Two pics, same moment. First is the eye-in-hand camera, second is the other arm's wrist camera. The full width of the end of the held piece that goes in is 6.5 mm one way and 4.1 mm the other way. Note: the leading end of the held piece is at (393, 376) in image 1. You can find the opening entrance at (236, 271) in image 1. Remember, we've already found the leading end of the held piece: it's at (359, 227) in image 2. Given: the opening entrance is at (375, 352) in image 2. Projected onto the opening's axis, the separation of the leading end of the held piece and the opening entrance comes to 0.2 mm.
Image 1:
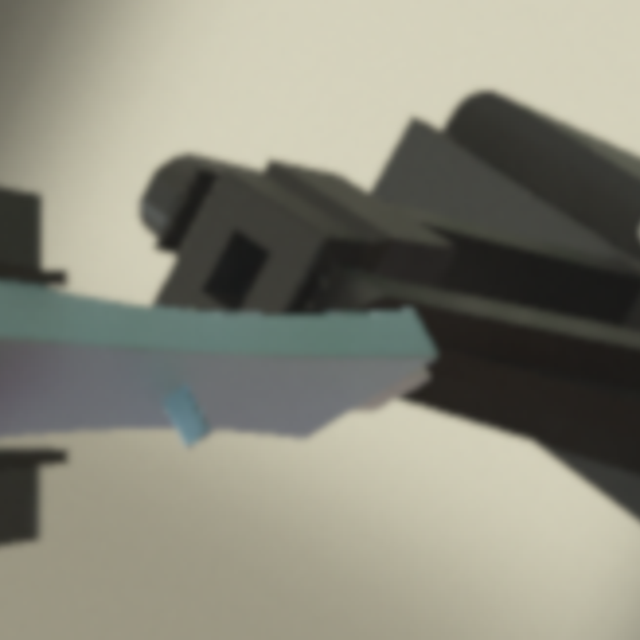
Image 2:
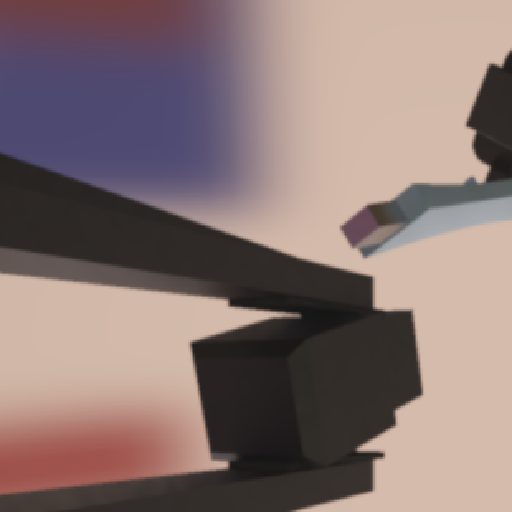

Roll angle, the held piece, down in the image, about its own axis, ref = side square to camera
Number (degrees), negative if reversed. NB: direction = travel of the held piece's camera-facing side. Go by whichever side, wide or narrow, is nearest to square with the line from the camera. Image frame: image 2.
-24
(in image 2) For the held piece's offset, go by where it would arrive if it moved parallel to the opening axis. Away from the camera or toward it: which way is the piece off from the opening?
toward
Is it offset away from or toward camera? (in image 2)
Toward
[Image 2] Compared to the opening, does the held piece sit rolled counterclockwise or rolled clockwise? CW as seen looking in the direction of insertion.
Clockwise
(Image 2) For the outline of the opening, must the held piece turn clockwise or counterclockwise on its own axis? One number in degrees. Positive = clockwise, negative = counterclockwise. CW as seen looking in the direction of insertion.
-28
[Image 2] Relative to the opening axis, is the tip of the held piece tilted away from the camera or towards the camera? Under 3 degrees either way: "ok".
ok
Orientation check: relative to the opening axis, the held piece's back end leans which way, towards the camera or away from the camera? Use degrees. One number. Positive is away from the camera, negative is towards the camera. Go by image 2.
-1
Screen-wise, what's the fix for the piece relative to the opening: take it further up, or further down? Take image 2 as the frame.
Take it further down on the screen.
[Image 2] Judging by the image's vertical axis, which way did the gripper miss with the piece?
Up
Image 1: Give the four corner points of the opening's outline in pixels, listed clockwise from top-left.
(234, 227), (272, 252), (237, 316), (200, 291)
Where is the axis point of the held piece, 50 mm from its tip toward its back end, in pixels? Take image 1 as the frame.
(138, 371)
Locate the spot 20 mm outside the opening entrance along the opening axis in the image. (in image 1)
(136, 261)
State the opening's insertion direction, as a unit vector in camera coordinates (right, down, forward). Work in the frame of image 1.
[0.45, 0.00, 0.90]
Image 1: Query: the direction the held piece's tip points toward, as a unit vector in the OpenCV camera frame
[0.44, 0.00, 0.90]
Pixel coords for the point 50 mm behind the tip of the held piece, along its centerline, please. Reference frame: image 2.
(491, 203)
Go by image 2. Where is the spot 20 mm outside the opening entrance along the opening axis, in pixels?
(432, 328)
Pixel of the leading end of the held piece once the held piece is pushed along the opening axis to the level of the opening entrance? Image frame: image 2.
(358, 227)
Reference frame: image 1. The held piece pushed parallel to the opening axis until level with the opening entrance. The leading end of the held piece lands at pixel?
(394, 376)
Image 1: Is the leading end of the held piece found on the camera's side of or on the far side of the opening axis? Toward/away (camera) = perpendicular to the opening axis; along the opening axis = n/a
Camera's side
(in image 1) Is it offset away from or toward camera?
Toward
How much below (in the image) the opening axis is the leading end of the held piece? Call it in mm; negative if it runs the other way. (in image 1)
9
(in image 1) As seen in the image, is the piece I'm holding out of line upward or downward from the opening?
downward
